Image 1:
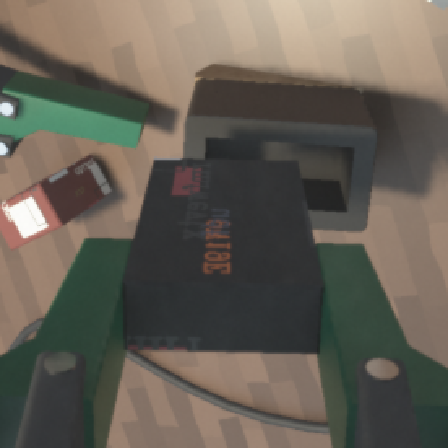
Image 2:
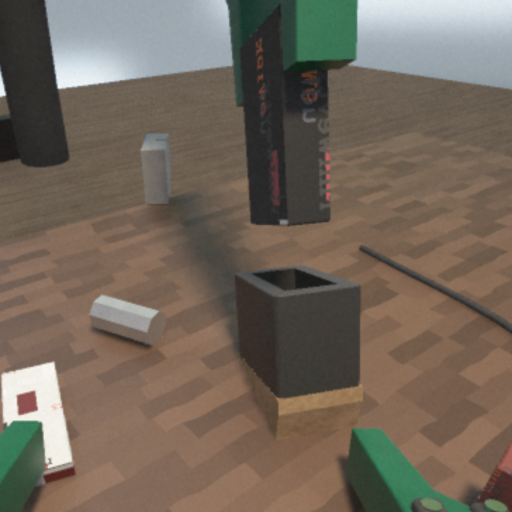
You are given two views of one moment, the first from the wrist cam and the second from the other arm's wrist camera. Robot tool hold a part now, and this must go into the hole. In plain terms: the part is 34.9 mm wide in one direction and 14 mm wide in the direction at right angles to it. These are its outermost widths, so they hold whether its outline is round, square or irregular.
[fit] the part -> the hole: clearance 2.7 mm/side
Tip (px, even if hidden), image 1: (225, 184)
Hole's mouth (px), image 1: (277, 175)
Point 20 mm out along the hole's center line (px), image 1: (279, 206)
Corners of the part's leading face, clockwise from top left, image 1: (156, 159), (295, 162), (292, 209), (157, 206)
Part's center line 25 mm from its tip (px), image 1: (224, 231)
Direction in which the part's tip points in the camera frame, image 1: [0.00, -0.30, 0.95]
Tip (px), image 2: (287, 223)
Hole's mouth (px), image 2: (290, 278)
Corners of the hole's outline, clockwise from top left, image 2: (250, 273), (294, 268), (338, 284), (284, 290)
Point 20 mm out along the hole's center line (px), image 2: (288, 224)
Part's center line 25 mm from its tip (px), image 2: (283, 144)
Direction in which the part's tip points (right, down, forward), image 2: [0.09, 0.96, 0.26]
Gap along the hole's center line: 22 mm
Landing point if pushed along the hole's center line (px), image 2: (289, 286)
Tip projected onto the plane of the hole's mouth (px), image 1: (228, 152)
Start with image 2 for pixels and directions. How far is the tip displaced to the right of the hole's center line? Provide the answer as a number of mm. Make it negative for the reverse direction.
0
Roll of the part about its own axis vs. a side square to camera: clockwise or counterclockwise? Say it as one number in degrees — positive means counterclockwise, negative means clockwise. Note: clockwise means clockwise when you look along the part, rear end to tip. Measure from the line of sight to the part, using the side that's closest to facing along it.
23
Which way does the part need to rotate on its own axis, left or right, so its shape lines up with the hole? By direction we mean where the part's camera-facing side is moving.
Left
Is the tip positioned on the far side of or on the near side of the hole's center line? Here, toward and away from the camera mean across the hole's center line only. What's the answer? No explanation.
Near side
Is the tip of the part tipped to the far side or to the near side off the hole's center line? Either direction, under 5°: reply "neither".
neither
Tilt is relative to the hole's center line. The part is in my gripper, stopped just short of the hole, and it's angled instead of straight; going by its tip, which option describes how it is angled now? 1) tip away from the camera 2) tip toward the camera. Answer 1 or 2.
2
